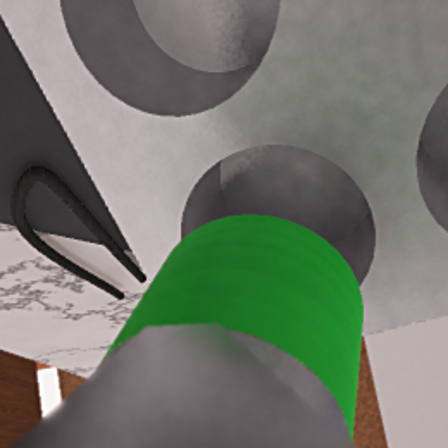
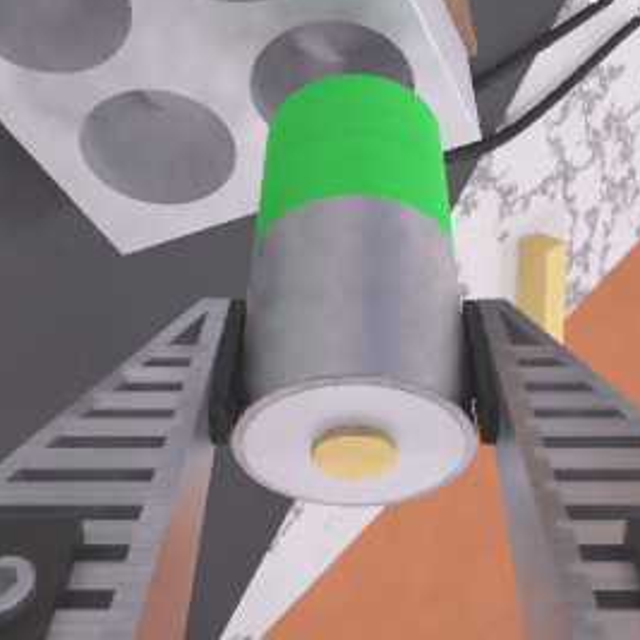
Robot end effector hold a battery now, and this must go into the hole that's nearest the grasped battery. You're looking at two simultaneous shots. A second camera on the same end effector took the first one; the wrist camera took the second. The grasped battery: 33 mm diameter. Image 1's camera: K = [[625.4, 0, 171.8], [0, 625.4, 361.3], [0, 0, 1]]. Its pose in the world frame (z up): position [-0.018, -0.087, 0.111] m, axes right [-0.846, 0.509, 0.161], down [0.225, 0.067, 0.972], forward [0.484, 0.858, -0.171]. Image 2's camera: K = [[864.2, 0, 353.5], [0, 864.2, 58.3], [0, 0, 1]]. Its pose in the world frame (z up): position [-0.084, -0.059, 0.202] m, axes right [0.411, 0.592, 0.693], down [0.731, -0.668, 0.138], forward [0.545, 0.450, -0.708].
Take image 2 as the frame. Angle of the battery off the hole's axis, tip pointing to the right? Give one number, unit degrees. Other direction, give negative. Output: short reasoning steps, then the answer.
Tip at [353, 141]
50 mm back along its center line: [353, 375]
If it were straight, that would be at [353, 375]
The difference has a component of 0.0 px to the left
At about 6.94 px/mm, that's 0.0 / 6.94 = 0.0 mm
Its back end leans asin(0.0 / 50) = 0° that way
So: 0

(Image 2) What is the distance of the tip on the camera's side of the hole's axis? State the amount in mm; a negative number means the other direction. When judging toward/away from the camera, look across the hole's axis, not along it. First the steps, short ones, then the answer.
Image 2: tip at [353, 141], hole at [332, 88]
Image 1: tip at [255, 311], hole at [273, 242]
Let g be the gap along the axis, d the offset away from image 2's camera, and s the offset to the right in image 2
s ≈ 4.5 mm
In image 2 it looks 9.9 mm out along the axis: 0.63 g + 0.78 d - 0.02 s = 9.9
In image 1 it looks 1.0 mm across the axis (right is positive): -0.96 d + 0.26 s = 1.0
Solving: g = 15.6 mm, d = 0.2 mm
So: -0.2
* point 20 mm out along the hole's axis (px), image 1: [252, 300]
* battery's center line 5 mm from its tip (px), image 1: [250, 328]
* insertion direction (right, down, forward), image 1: [0.28, -0.58, 0.76]
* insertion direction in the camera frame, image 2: [0.00, -0.60, 0.80]
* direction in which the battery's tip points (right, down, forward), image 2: [0.00, -0.60, 0.80]
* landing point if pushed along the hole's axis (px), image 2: [354, 89]
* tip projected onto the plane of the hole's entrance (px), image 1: [271, 265]
